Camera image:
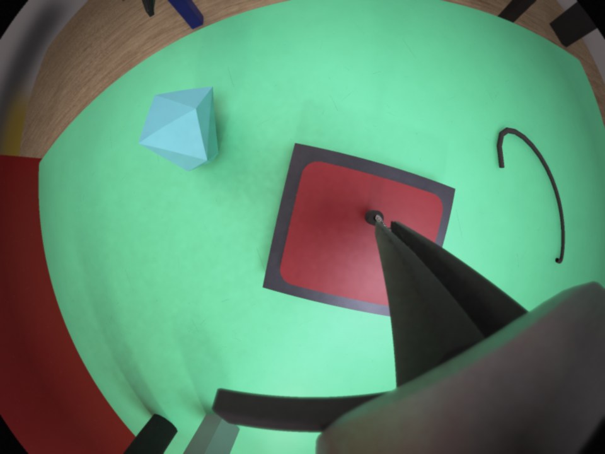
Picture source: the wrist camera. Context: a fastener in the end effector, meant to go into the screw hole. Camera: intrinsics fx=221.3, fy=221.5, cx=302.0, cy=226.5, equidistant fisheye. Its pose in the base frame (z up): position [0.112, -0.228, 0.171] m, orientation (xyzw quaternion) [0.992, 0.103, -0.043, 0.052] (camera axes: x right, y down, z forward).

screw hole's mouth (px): [376, 218]
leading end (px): [377, 217]

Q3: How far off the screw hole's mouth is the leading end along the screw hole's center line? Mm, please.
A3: Hard to tell from nearly end-on: roughly 0 to 12 mm. A look from the side would help.
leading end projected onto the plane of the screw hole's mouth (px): [376, 217]

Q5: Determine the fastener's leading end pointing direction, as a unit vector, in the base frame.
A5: [-0.11, 0.33, -0.94]

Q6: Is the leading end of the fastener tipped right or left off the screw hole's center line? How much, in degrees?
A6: Can't tell exactly from this view: probably between 6° left and 23° right. A closer look or another angle would help.

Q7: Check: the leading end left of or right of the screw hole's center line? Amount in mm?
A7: 0 mm

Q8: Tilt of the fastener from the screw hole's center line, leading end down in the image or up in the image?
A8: up
